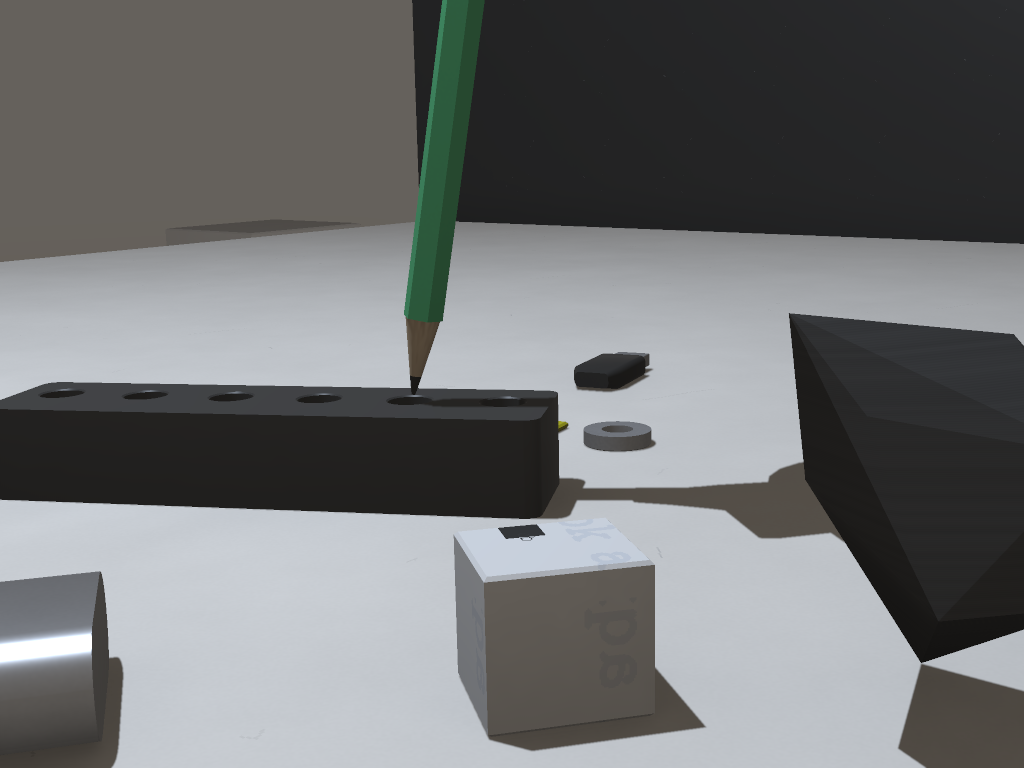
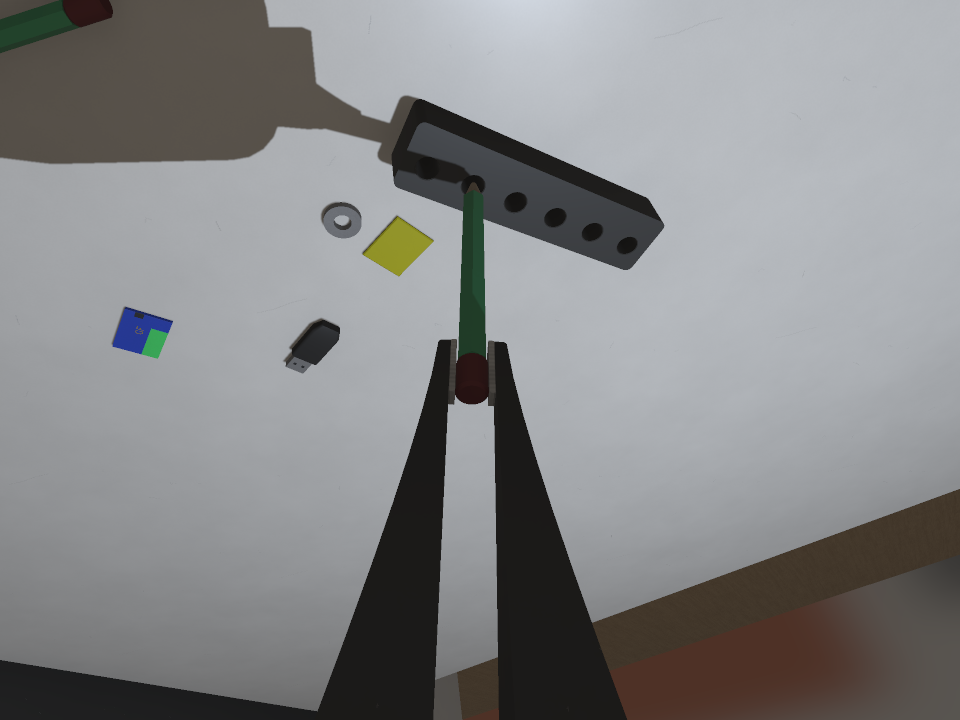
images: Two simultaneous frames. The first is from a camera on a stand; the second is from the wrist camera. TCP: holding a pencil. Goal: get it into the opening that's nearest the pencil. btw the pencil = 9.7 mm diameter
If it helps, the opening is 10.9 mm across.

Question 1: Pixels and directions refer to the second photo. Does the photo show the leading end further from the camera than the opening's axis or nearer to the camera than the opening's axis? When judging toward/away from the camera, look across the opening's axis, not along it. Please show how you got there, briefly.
The second photo: leading end at [473, 180], opening at [473, 186]
The first photo: leading end at [413, 394], opening at [409, 399]
Let g be the gap along the axis, d the offset away from the second photo's camera, and s the offset to the right in the second photo
s ≈ 0.8 mm
In the second photo it looks -2.2 mm out along the axis: 0.53 g + 0.85 d = -2.2
In the first photo it looks 1.3 mm out along the axis: 0.98 g + 0.19 d - 0.09 s = 1.3
Solving: g = 2.2 mm, d = -3.9 mm
=> nearer
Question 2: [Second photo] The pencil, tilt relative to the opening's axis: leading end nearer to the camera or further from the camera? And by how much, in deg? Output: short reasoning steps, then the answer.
Leading end at [473, 180]
50 mm back along its center line: [473, 237]
If it were straight, that would be at [491, 246]
The difference has a component of 12.4 px nearer to the camera
At about 2.07 px/mm, that's 12.4 / 2.07 = 6.0 mm
Its rear end leans asin(6.0 / 50) = 7° that way, so its leading end points further from the camera
=> 7° further
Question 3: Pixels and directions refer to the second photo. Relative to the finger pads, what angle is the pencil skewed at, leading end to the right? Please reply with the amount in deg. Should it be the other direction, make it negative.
0
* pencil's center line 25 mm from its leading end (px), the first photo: [426, 291]
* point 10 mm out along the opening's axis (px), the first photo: [408, 359]
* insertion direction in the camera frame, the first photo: [0.02, 0.98, 0.20]
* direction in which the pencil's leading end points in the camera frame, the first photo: [-0.14, 0.96, 0.24]
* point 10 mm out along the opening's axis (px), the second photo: [476, 198]
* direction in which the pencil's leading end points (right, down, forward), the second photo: [0.00, -0.67, 0.74]
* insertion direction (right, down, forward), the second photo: [-0.15, -0.72, 0.67]
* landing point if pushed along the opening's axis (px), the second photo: [472, 178]
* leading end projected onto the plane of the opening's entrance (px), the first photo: [413, 403]
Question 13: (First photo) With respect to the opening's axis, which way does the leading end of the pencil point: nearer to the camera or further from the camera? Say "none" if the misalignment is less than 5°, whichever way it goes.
none
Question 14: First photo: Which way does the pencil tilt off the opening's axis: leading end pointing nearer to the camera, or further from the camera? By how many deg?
3° further
